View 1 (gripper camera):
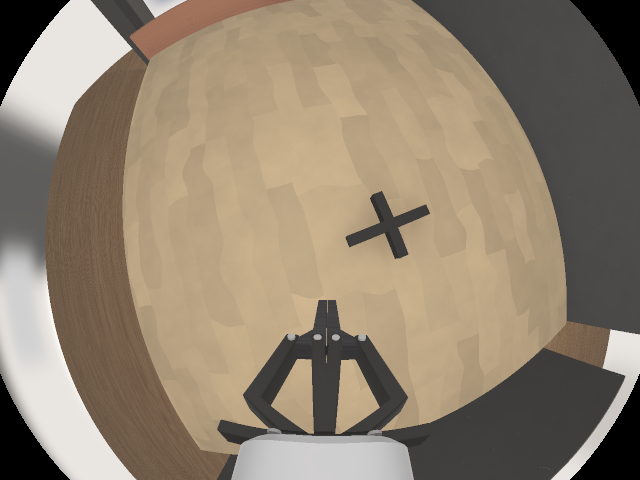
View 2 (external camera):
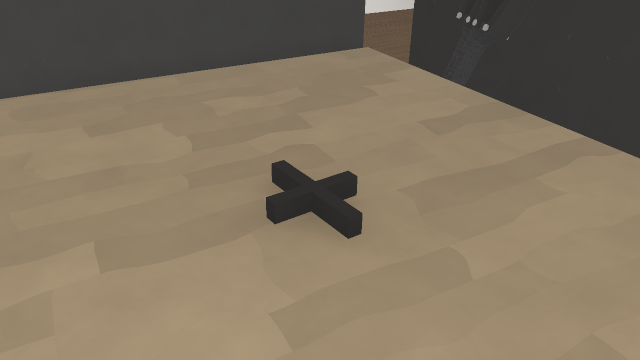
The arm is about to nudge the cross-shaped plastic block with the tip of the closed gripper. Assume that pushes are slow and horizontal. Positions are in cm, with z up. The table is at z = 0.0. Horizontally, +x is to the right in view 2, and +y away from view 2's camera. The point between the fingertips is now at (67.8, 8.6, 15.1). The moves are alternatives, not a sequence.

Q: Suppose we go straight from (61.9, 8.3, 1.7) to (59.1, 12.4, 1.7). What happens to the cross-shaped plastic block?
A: It slides along with almost no turn.

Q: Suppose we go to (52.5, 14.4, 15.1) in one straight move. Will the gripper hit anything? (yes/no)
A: no

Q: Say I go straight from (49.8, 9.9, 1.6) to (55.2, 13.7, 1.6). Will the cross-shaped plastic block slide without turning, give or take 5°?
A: Yes.

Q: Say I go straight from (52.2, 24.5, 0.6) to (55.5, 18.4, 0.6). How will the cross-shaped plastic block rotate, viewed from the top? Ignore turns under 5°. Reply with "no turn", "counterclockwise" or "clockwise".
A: no turn

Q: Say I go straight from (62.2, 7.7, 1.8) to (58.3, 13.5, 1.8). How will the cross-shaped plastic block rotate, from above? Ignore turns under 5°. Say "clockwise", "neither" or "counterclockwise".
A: neither

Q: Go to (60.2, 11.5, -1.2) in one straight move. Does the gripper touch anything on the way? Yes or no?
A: Yes

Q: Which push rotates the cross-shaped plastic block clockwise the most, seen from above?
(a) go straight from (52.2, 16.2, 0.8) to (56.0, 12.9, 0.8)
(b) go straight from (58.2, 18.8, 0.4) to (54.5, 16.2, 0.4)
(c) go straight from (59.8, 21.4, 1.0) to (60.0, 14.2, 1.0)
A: (c)
